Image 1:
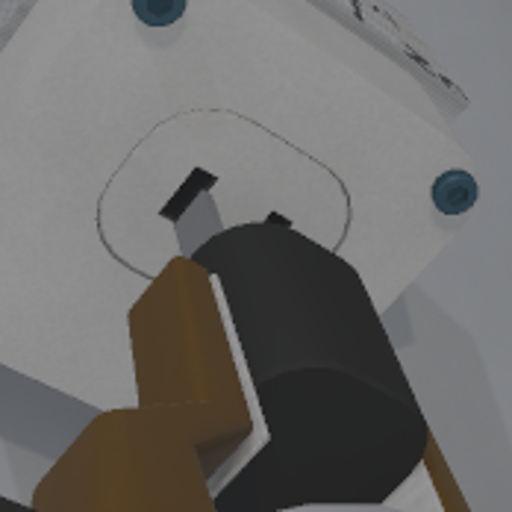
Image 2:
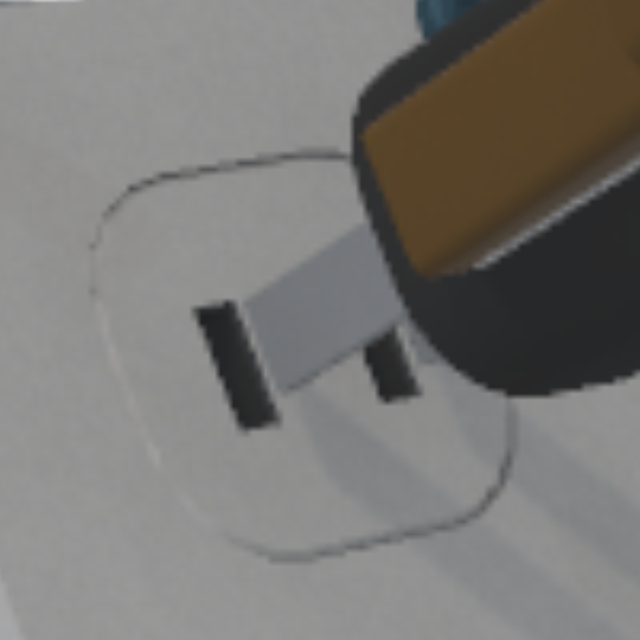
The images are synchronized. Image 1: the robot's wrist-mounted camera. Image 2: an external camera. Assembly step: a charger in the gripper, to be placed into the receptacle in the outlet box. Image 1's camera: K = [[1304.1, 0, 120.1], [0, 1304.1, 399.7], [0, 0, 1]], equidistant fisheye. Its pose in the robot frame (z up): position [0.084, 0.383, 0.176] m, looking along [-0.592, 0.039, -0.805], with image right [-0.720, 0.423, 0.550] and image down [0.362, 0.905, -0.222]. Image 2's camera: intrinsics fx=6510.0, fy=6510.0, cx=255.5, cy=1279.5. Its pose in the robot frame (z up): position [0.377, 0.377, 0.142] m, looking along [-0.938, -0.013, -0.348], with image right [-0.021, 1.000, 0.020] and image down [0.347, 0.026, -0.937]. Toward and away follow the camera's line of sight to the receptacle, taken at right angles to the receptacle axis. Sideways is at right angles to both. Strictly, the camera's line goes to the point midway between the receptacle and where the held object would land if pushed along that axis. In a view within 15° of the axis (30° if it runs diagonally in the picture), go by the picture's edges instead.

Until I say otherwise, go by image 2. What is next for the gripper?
It's lined up and straight, so guide it straight in.
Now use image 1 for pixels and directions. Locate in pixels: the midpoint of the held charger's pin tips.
(231,230)
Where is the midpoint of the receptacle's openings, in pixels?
(226,218)
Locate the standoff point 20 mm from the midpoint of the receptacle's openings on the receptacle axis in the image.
(258,307)
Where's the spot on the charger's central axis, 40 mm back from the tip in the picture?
(301,435)
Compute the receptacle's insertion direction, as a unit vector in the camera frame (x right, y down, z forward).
[-0.12, -0.64, 0.76]
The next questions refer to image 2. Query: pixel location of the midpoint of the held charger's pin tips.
(336,335)
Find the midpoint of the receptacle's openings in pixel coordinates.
(308,352)
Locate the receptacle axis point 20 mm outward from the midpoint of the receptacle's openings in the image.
(505,227)
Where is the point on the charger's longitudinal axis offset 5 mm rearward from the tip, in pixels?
(384,304)
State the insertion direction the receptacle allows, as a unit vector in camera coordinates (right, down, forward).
[-0.60, 0.28, 0.75]
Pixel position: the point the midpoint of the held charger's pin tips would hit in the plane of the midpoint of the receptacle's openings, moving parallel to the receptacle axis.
(309,352)
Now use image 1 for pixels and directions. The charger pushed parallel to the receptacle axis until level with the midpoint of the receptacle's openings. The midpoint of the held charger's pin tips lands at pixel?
(226,218)
